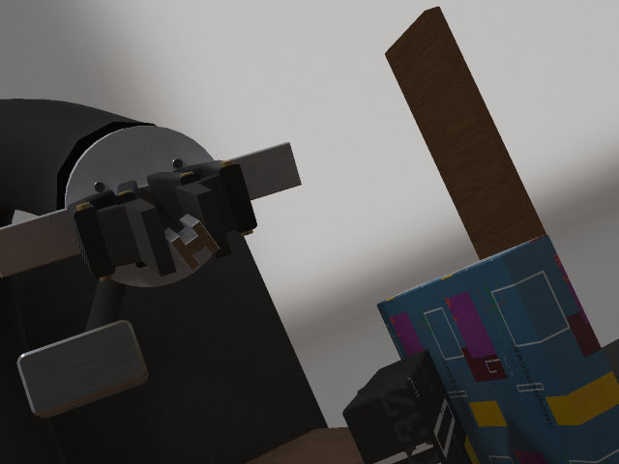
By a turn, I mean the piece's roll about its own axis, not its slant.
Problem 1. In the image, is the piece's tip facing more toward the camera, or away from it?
Toward
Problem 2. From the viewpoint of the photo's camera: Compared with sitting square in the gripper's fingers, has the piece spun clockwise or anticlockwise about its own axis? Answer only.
Anticlockwise
